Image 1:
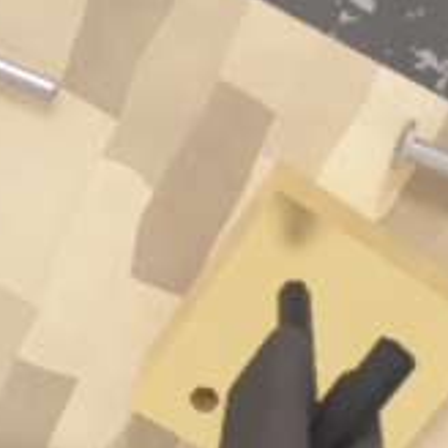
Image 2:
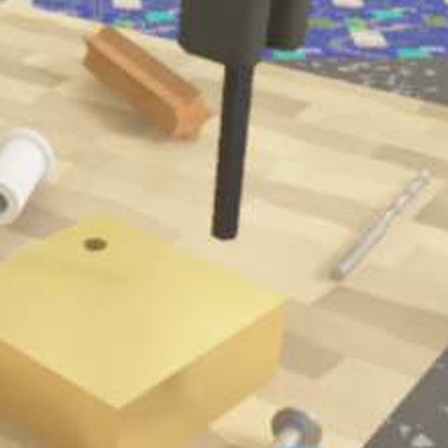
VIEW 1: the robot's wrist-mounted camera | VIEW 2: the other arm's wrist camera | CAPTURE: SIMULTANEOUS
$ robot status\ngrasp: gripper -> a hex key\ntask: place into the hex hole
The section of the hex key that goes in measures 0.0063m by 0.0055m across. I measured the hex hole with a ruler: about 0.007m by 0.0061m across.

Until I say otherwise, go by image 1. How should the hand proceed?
Shift the hex key 15.8 mm left and 33.2 mm to the far side. Then guide it straight in.
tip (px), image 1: (294, 292)
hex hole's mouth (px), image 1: (204, 399)
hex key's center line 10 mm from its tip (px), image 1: (295, 313)
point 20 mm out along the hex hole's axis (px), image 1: (196, 445)
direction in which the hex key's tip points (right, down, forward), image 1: [-0.04, -0.46, 0.89]
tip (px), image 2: (224, 235)
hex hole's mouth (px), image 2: (94, 244)
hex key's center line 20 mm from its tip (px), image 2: (232, 146)
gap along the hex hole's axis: 16.0 mm
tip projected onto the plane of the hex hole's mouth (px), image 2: (217, 299)
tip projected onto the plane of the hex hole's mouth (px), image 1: (294, 263)

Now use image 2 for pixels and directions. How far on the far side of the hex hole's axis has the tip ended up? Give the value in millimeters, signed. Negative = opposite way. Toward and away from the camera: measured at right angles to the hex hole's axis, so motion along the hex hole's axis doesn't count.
-22.3

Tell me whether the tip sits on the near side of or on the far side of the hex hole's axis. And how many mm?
22.3 mm to the near side
